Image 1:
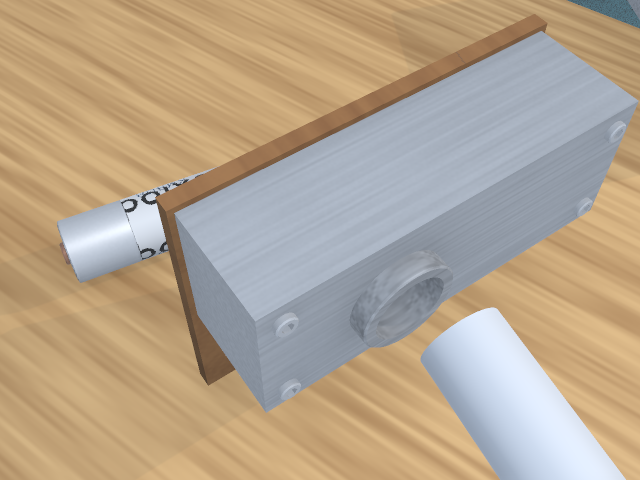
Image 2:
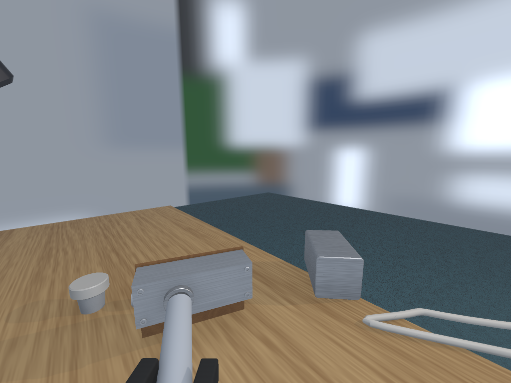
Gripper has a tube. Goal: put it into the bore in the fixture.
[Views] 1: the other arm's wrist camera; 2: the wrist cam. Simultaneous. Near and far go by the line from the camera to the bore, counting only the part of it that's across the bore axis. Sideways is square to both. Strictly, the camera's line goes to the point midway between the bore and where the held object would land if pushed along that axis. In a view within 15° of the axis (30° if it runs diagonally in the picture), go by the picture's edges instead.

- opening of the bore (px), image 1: [410, 309]
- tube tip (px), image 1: [459, 336]
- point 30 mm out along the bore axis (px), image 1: [515, 426]
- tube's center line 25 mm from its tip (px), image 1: [544, 456]
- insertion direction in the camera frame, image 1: [-0.57, -0.65, 0.50]
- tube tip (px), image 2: [179, 303]
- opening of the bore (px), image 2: [179, 302]
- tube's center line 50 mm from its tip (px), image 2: [174, 377]
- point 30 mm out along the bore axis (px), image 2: [181, 331]
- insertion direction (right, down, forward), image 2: [-0.37, -0.15, 0.91]
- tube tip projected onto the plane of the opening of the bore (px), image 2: [178, 293]
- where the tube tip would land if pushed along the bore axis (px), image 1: [414, 287]

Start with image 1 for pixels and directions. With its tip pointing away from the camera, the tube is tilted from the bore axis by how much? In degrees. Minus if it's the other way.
-2.9

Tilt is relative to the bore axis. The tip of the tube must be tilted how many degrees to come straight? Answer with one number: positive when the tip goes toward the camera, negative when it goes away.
-2.9°

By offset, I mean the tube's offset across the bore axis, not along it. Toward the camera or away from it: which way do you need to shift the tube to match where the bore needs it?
Away

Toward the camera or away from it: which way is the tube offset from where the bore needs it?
Toward

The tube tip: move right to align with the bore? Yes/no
no

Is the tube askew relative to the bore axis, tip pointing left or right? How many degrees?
right, 7.2°
